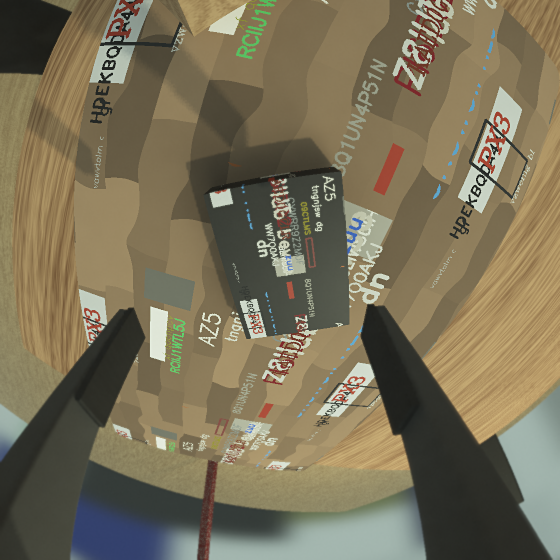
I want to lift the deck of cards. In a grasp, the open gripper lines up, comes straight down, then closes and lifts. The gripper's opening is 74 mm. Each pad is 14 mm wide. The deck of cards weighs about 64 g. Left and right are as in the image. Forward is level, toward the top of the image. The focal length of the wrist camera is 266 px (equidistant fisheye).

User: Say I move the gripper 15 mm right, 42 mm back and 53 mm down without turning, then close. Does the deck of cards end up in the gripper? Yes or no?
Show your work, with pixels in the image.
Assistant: Open fingertips: (222, 320) and (351, 317)
Their height above the table: 11 mm
Way in: clear.
The fingers overlap it by 6 mm from their tips.
Width at the pads: 59 mm
Once gripped, the pads press on it head-on.
Weight: about 64 g
Center of mass: (286, 260), 36 mm horizontally from the middle of where it's gripped
The pads can hold that.
Answer: Yes

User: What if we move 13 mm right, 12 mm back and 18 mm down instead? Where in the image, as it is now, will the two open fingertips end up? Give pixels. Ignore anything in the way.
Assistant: (193, 318) and (374, 313)

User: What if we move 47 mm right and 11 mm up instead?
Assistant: (279, 349) and (487, 330)
